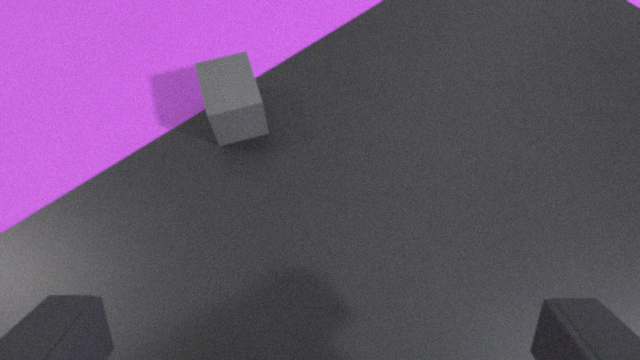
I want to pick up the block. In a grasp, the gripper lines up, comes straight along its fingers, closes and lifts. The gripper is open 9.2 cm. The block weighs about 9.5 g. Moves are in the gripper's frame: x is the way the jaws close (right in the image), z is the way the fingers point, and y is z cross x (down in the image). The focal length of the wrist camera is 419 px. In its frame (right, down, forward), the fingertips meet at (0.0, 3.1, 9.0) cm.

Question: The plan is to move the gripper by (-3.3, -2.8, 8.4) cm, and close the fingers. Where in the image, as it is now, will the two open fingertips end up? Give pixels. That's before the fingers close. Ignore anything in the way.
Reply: (113, 104) and (358, 105)

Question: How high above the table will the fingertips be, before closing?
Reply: 1.5 cm

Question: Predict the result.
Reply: It's held firmly, and lifts cleanly.
